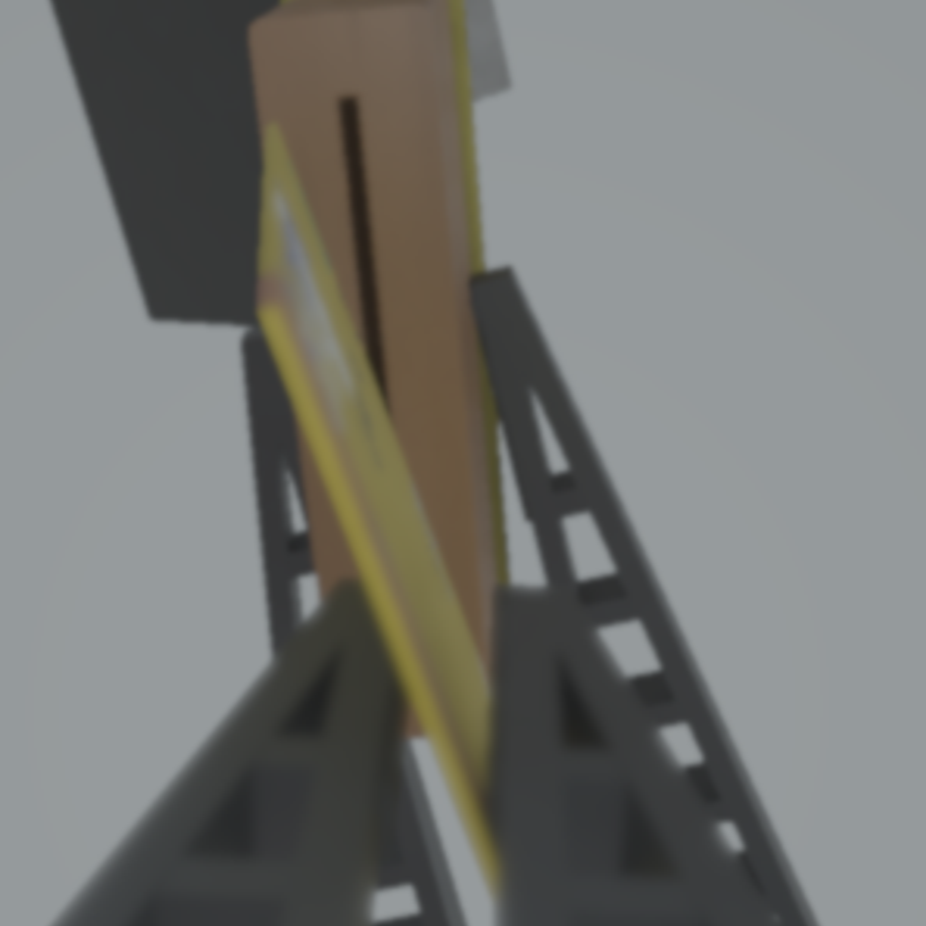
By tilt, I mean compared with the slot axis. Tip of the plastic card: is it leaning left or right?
Left.
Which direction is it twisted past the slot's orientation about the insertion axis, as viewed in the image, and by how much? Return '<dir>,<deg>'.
counterclockwise,15
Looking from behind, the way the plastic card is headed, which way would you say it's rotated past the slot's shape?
Counterclockwise.
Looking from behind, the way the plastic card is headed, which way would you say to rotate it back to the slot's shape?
Clockwise.
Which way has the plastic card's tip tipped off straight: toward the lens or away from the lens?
Away from the lens, by 4°.
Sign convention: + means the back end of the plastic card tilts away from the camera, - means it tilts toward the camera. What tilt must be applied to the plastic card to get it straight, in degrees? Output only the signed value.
+4
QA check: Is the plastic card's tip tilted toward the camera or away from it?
The tip is tilted 4° away from the camera.
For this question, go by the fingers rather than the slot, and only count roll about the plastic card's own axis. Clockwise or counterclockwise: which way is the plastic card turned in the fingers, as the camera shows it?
counterclockwise
